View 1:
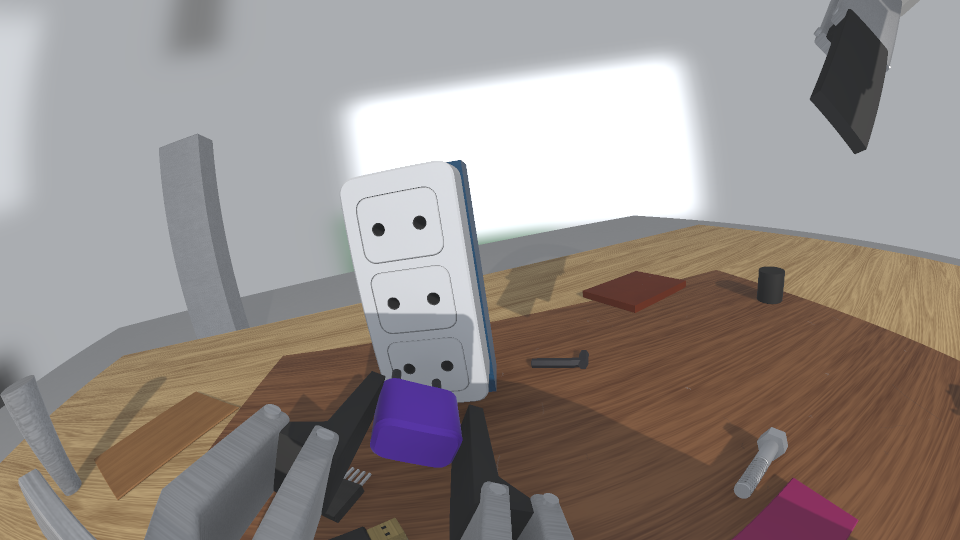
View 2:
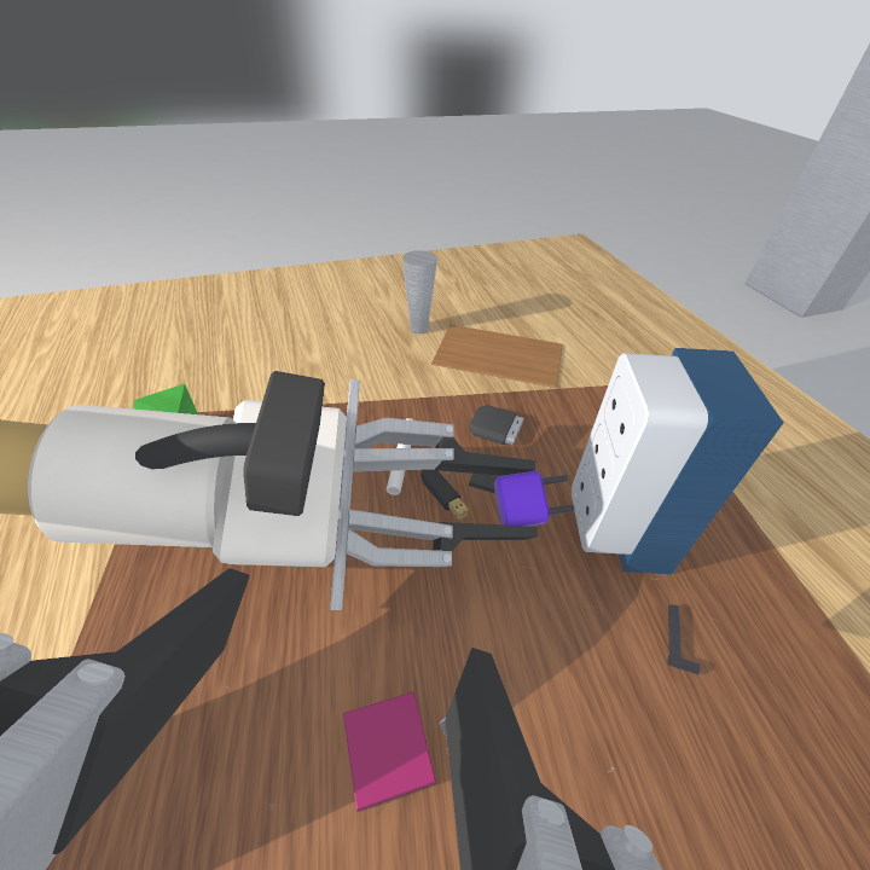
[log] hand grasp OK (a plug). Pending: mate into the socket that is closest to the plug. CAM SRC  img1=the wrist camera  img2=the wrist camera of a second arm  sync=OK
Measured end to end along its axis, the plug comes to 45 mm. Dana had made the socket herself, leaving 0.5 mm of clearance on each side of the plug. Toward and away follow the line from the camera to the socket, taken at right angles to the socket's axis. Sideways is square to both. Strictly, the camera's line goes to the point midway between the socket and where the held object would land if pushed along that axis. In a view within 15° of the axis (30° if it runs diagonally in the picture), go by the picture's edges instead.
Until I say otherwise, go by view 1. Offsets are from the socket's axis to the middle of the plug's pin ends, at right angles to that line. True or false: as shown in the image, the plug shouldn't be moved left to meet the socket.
True
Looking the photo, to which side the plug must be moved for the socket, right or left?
Right
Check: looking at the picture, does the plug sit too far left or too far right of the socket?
Too far left
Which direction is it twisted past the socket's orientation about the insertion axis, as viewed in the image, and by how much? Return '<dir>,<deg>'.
clockwise,29
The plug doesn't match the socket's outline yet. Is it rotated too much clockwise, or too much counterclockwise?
It's rotated too much clockwise.
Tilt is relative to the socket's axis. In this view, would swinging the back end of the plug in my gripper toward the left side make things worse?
No
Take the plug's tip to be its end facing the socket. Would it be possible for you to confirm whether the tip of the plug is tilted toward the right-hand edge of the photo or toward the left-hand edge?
It is tilted toward the left-hand edge.
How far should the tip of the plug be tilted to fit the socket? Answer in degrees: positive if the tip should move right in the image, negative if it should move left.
+12°
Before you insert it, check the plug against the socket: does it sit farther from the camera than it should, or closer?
Farther
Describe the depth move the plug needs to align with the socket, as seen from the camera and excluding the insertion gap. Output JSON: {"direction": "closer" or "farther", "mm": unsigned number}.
{"direction": "closer", "mm": 2.0}
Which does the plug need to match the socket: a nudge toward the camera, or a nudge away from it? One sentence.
It needs a nudge toward the camera.
